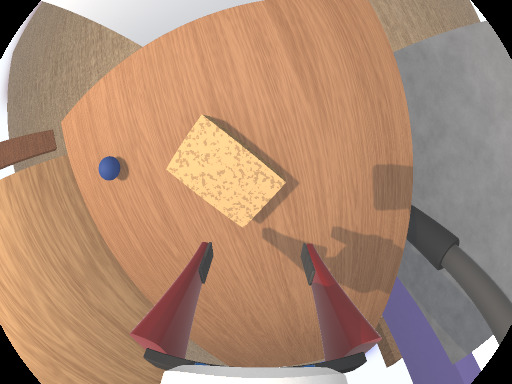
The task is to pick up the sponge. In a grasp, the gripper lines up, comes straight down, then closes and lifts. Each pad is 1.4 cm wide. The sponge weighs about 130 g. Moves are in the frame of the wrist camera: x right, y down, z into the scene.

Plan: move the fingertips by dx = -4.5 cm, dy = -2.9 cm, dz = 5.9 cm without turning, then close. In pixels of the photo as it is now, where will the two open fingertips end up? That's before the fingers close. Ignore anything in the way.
(186, 205) and (247, 207)

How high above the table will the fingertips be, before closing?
0.8 cm

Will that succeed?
No

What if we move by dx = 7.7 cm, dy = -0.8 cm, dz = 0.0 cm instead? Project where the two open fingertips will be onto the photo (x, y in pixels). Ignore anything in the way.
(311, 238) and (380, 233)

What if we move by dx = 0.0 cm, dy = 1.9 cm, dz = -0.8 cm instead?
(211, 275) and (302, 276)

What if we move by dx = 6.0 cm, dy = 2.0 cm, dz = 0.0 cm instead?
(289, 271) and (363, 264)

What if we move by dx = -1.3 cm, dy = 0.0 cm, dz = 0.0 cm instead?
(197, 247) and (285, 250)

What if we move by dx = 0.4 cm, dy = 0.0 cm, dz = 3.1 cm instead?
(224, 238) and (297, 239)

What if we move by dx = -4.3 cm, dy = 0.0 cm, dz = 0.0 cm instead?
(164, 244) and (245, 251)

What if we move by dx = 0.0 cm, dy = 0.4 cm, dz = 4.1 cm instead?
(222, 240) and (291, 241)

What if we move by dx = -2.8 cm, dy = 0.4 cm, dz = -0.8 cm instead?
(176, 254) and (266, 260)
